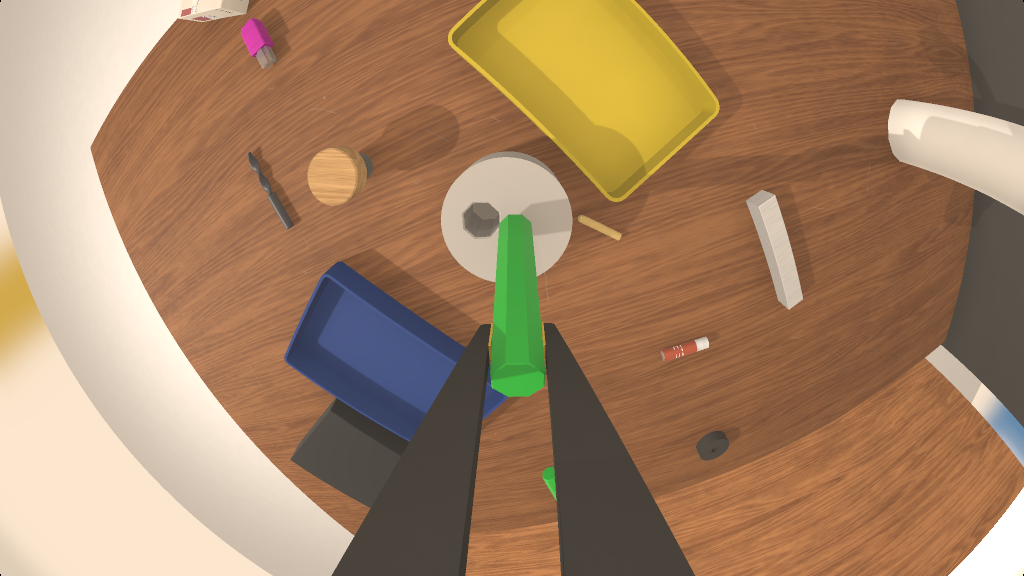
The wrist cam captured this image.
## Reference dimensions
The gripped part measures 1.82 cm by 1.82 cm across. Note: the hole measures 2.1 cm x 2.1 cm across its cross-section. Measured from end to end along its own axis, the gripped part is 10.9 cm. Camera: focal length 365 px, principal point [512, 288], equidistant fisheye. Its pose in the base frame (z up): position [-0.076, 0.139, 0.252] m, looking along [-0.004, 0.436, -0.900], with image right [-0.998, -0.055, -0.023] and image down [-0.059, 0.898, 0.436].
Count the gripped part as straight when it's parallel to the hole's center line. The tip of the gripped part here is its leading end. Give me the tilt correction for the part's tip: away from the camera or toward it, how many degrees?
Away from the camera, 11°

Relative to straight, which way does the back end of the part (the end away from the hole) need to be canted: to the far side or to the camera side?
Camera side

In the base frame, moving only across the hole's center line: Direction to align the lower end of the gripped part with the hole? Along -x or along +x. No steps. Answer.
+x

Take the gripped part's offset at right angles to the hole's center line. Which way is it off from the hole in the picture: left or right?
Right

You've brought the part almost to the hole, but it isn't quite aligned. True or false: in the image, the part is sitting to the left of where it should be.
False

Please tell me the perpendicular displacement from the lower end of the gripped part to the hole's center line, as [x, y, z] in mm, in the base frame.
[20.2, -1.6, 0.0]

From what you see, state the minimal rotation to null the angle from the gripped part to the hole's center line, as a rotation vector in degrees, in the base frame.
[11, 2, 0]

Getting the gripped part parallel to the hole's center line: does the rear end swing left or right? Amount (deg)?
4° left

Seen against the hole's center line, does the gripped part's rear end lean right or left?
Right

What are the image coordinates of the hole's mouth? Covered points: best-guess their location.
[481, 220]

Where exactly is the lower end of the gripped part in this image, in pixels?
[515, 228]

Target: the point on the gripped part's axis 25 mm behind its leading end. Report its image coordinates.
[515, 250]

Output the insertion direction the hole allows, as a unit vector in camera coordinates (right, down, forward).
[0.02, -0.44, 0.90]

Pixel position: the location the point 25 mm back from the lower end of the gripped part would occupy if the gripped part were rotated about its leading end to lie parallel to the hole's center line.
[514, 242]

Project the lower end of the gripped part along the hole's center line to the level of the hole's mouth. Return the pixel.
[515, 225]

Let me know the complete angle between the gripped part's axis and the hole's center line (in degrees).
11
